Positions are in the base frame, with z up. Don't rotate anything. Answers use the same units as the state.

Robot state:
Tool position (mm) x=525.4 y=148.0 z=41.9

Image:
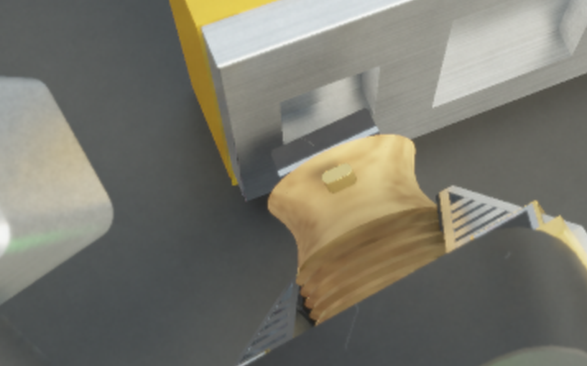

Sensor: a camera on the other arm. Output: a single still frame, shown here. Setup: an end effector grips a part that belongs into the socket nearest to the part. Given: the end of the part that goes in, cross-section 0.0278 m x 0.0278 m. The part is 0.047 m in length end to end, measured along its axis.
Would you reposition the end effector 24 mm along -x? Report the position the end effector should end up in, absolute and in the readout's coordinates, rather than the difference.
x=501.4 y=148.0 z=41.9
